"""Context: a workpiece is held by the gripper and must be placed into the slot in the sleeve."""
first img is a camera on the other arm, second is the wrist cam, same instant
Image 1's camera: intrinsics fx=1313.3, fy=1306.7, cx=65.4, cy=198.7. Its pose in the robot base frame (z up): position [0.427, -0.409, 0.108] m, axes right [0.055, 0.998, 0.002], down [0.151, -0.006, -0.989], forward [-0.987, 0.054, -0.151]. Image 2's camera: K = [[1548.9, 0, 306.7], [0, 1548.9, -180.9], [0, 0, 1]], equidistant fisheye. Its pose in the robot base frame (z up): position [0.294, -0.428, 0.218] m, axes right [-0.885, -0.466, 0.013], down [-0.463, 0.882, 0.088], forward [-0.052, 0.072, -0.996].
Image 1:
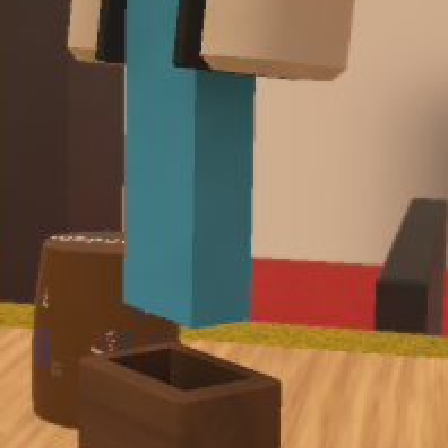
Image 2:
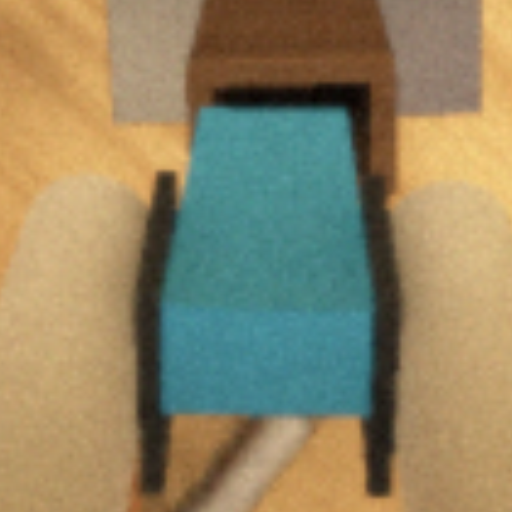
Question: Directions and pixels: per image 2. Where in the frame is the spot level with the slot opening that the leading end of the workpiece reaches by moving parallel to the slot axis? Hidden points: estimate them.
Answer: (273, 127)
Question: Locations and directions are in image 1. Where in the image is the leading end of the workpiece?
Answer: (184, 312)
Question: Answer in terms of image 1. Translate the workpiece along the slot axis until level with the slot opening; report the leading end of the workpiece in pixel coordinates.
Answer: (183, 372)
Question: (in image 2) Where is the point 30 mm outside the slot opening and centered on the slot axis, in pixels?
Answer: (293, 231)
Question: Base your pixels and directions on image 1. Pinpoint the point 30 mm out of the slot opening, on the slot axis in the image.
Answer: (181, 125)
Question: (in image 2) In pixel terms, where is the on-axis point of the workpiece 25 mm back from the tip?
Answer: (270, 236)
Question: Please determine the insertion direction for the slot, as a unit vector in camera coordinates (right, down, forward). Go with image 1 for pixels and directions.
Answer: [0.00, 0.99, 0.15]
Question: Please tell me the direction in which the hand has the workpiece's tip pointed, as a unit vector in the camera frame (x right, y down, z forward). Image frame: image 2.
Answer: [-0.01, -0.09, 1.00]
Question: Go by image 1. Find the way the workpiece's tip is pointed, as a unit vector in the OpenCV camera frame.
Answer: [0.00, 0.99, 0.15]
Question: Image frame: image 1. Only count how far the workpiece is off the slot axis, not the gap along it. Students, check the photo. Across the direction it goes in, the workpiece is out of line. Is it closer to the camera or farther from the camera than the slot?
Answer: Closer
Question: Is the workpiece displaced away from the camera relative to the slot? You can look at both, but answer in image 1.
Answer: No
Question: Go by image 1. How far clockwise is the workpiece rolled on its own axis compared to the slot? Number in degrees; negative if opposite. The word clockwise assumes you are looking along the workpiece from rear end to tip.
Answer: 3
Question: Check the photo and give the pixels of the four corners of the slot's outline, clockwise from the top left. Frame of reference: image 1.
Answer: (105, 359), (170, 347), (252, 378), (185, 391)
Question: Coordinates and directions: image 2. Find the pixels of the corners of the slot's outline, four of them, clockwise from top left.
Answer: (212, 86), (369, 82), (371, 175), (216, 179)
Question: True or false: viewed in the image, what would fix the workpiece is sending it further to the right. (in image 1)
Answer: False
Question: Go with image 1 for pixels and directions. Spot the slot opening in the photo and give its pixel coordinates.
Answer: (177, 368)
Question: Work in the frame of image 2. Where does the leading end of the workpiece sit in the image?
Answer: (272, 148)
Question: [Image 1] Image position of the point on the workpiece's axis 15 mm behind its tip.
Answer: (186, 189)
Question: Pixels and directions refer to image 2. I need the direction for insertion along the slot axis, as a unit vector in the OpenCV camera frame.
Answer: [-0.01, -0.09, 1.00]
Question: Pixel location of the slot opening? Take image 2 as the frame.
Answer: (292, 131)
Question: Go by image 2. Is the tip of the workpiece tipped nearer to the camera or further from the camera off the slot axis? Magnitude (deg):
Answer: 0 degrees
